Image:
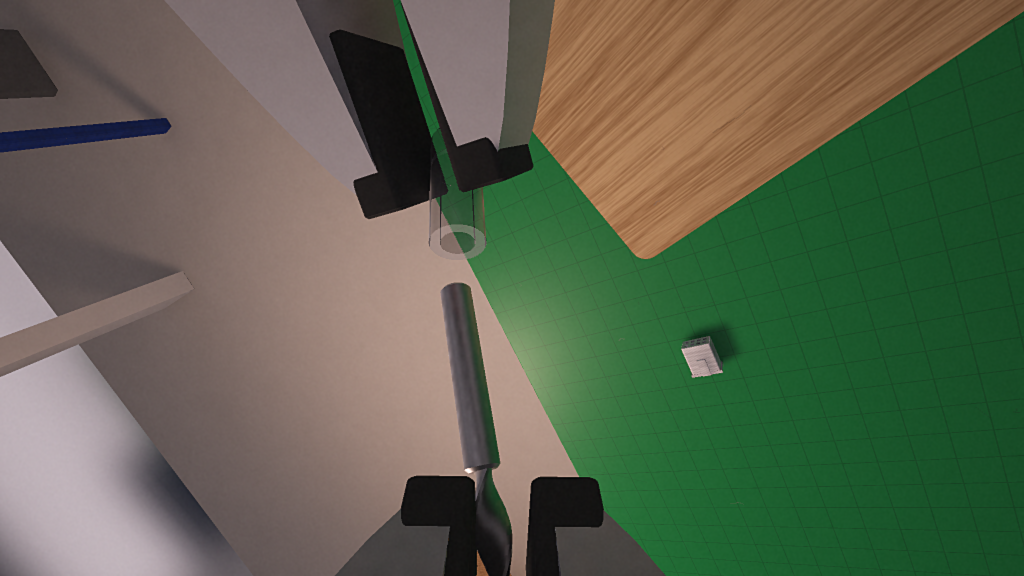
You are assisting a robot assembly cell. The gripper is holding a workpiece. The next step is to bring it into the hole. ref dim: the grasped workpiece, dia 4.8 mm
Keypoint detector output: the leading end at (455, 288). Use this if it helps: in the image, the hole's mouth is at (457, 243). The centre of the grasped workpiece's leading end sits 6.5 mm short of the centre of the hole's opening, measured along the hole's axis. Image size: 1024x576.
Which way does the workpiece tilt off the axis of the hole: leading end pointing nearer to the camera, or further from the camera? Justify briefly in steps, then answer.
If it were straight, the workpiece would be seen about 57° from end-on
It's seen about 63° from end-on
Its rear end leans 63 - 57 = 6° further from the camera, so its leading end points nearer to the camera
=> Nearer
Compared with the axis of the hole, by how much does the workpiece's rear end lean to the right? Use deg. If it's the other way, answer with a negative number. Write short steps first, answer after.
Leading end at (455, 288)
30 mm back along its center line: (487, 496)
If it were straight, that would be at (458, 498)
The difference has a component of 29.1 px to the right
At about 8.13 px/mm, that's 29.1 / 8.13 = 3.6 mm
Its rear end leans asin(3.6 / 30) = 7° that way, so its leading end points to the left
=> +7
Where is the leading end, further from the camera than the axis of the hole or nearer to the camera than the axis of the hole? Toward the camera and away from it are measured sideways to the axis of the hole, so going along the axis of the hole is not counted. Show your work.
Leading end at (455, 288), hole at (457, 243)
Gap along the axis ≈ 6.5 mm
Pushed straight in, it lands at (454, 254)
Its miss has a component of 11.7 px further from the camera
Scale that way ≈ 3.79 px/mm
Offset = 11.7 / 3.79 = 3.1 mm
=> Further
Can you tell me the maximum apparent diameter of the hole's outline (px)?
36 px
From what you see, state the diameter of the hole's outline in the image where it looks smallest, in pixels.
22 px
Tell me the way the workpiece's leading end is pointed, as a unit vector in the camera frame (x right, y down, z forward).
[-0.19, -0.88, 0.44]
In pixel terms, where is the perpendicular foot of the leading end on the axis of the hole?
(458, 277)
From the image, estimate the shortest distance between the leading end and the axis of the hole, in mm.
3.1 mm
